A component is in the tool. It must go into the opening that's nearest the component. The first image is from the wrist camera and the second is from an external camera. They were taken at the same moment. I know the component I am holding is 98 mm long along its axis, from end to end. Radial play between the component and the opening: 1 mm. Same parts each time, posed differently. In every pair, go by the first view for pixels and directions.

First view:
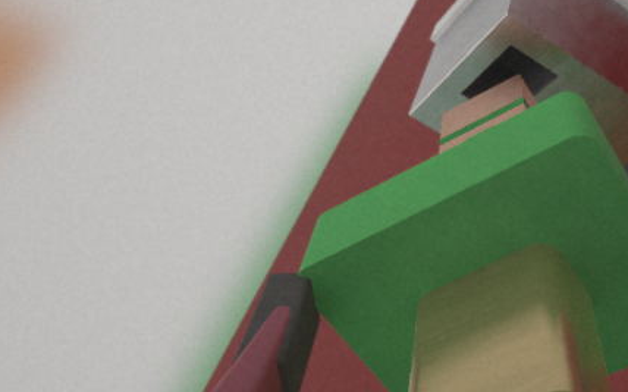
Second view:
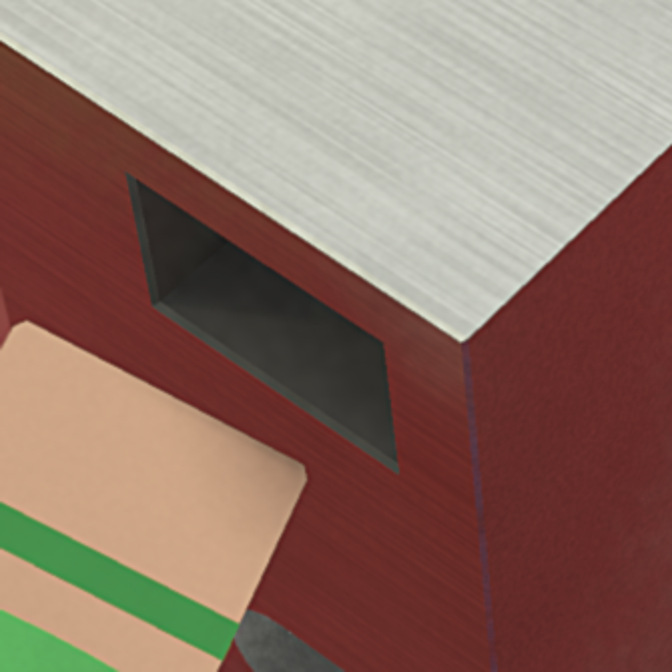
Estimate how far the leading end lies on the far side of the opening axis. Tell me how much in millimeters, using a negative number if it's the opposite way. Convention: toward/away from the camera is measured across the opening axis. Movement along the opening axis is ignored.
-3.2
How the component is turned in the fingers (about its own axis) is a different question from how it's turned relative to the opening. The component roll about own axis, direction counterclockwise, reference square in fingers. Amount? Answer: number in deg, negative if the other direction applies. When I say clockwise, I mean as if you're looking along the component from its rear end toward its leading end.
28
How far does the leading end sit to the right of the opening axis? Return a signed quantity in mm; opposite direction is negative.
-2.2
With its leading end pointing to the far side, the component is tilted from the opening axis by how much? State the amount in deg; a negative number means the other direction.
20
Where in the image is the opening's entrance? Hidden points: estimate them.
(507, 85)

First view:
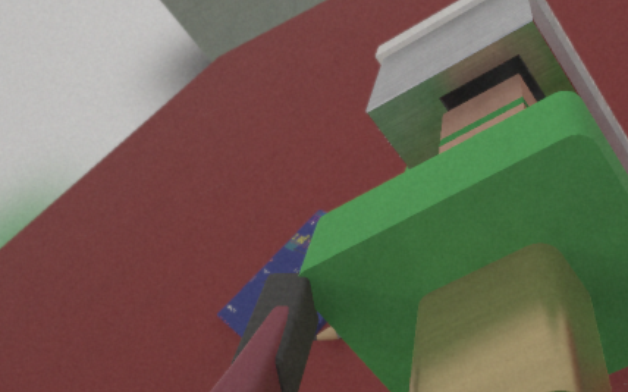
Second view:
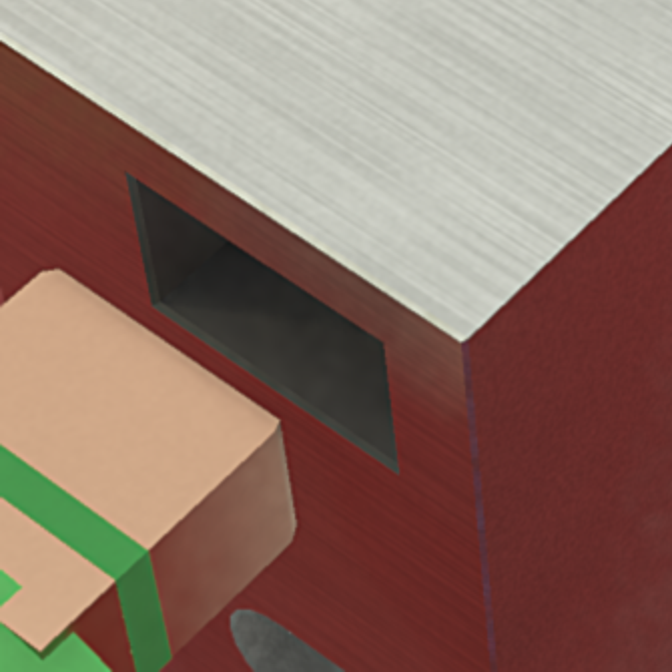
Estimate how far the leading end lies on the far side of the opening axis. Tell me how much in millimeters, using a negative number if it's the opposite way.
-0.9
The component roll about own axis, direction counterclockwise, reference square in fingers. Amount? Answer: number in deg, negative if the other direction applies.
29
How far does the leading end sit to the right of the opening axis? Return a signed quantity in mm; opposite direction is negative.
-0.2
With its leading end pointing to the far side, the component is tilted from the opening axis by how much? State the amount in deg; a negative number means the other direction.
0
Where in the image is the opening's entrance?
(493, 99)

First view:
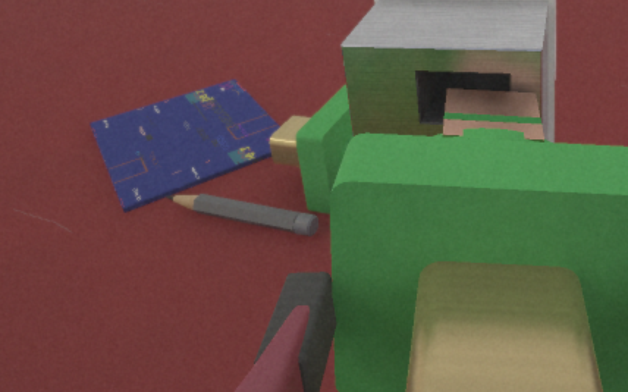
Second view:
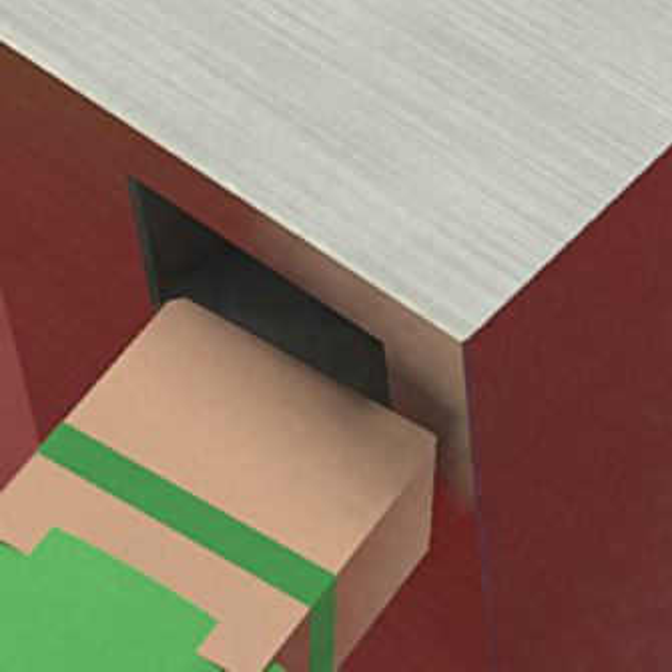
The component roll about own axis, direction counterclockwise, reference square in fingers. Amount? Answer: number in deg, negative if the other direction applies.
-6
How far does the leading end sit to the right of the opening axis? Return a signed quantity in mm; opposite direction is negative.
8.0
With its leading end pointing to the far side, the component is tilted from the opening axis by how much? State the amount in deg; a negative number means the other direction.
4
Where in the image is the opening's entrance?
(463, 99)

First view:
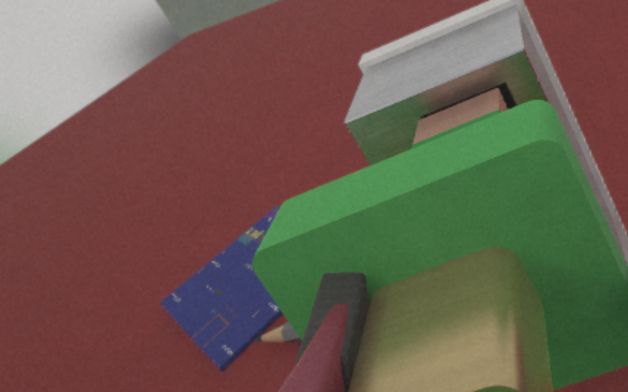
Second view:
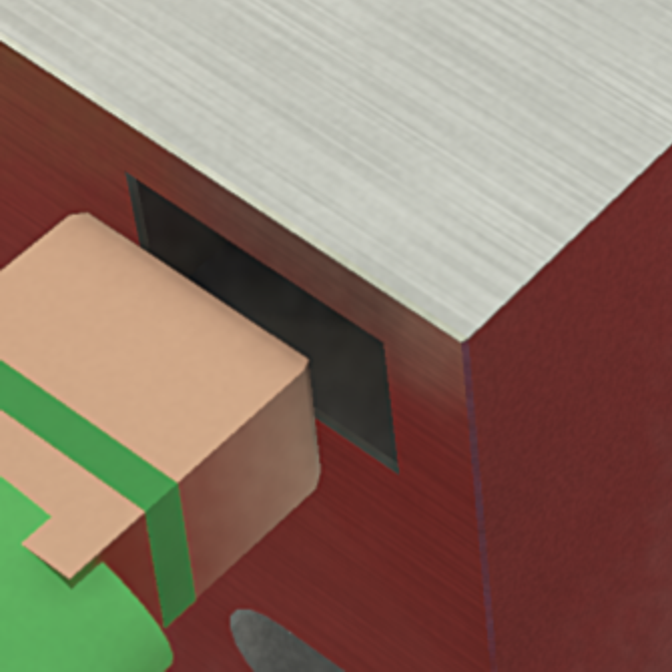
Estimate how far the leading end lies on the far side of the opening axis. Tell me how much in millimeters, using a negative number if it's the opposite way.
-3.1
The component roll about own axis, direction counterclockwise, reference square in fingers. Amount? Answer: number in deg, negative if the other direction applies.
23
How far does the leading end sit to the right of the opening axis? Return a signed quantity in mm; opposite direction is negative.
-1.7
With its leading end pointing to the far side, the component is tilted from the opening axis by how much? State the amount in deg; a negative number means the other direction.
2
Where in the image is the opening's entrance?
(475, 123)
